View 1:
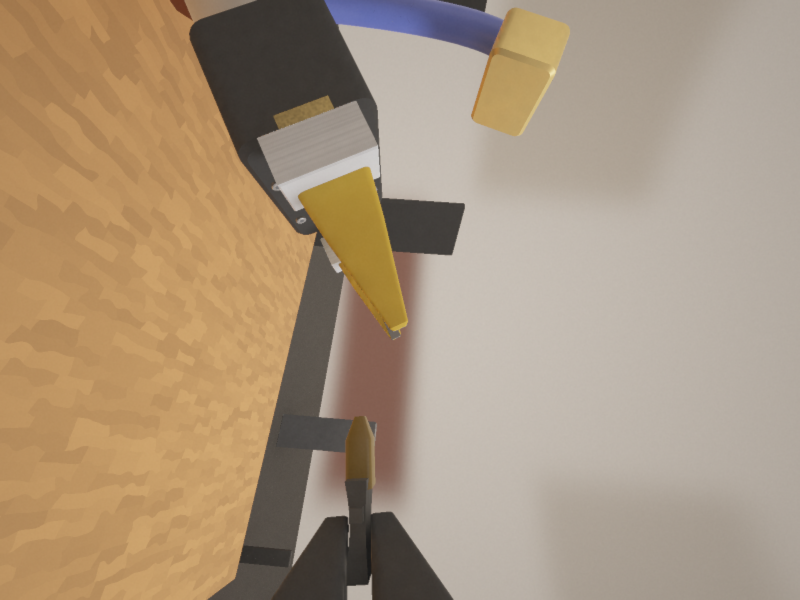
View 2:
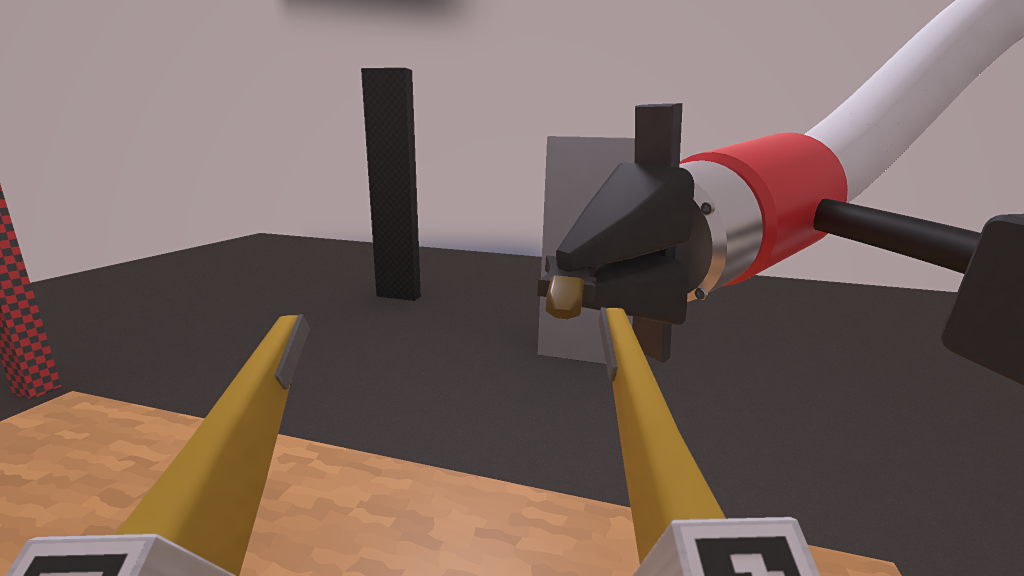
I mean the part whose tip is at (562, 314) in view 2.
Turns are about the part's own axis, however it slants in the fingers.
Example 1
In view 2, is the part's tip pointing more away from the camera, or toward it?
Toward

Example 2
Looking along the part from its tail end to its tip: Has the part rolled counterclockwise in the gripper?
Yes
